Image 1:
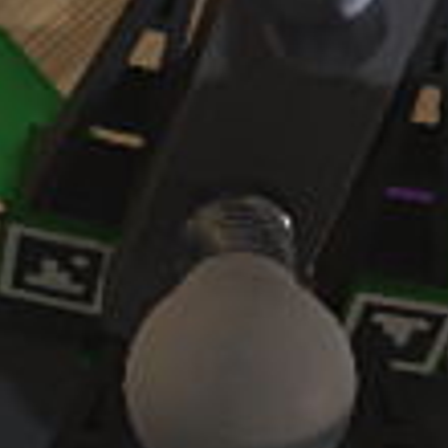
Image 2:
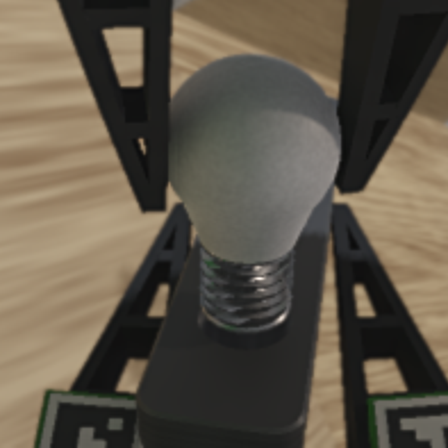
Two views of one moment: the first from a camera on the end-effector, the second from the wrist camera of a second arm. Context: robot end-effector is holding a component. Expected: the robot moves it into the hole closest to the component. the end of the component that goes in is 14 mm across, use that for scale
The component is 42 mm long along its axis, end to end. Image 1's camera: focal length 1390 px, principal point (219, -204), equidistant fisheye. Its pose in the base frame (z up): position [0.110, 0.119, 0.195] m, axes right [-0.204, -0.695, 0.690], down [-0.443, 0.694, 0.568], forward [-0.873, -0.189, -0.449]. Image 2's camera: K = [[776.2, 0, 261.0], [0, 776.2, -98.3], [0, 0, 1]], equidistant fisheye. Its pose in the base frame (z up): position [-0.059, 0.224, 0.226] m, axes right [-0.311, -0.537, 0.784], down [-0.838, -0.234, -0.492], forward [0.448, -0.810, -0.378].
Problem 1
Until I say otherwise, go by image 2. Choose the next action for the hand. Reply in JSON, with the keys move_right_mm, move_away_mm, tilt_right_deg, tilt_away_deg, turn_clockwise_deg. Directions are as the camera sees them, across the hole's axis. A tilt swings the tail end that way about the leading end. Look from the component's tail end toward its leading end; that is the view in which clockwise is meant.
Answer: {"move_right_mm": 0.0, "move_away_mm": 0.0, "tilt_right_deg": 0, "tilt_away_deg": -1, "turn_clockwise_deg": 0}
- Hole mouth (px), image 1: (238, 226)
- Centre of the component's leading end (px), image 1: (238, 236)
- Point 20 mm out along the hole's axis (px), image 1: (239, 320)
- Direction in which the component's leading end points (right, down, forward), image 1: [0.00, -0.26, 0.97]
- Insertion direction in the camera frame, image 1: [0.00, -0.27, 0.96]
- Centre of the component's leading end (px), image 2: (245, 306)
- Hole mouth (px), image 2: (245, 317)
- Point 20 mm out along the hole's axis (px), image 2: (248, 215)
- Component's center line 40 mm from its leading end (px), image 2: (252, 72)
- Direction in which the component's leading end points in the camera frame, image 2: [-0.03, 0.98, 0.19]
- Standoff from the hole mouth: 2.5 mm
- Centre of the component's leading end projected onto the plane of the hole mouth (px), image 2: (245, 317)
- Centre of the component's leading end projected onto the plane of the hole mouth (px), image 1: (238, 226)
